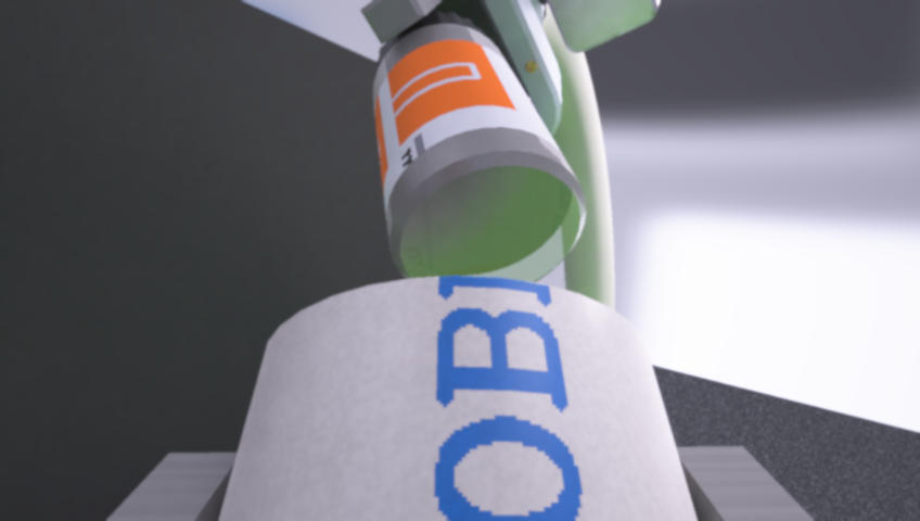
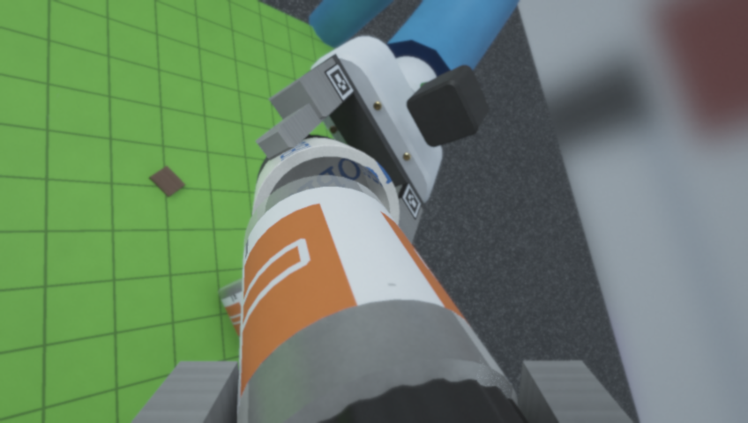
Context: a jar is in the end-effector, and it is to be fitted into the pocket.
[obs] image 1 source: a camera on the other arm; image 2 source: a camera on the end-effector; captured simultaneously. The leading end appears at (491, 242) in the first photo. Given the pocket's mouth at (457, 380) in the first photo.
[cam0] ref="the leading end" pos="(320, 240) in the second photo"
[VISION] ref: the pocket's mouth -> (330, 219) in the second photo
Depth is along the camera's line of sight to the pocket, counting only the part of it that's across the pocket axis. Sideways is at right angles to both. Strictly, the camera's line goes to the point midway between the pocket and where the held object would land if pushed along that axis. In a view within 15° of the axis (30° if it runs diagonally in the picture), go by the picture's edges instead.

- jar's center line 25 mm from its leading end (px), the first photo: (469, 175)
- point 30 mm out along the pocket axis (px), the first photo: (455, 240)
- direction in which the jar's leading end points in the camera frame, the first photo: [0.18, 0.72, -0.67]
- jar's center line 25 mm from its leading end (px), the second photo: (336, 291)
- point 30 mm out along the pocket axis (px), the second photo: (345, 245)
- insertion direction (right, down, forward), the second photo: [-0.28, -0.26, 0.92]
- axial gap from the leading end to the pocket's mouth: 33.4 mm
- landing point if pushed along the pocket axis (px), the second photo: (308, 211)
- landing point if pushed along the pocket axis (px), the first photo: (502, 391)
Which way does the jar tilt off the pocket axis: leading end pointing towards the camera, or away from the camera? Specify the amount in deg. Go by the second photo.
10.7° towards
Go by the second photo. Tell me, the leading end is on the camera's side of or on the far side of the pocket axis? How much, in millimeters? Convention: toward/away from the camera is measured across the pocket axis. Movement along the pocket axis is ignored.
7.0 mm to the camera's side
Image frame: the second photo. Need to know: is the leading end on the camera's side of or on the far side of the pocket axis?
camera's side
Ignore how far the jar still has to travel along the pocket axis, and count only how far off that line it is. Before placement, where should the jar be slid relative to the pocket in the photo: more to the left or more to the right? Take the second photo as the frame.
It should be slid more to the right.
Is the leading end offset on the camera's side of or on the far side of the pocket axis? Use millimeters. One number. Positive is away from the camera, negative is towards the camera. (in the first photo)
5.4
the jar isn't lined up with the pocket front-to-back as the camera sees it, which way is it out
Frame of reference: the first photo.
back, away from the camera
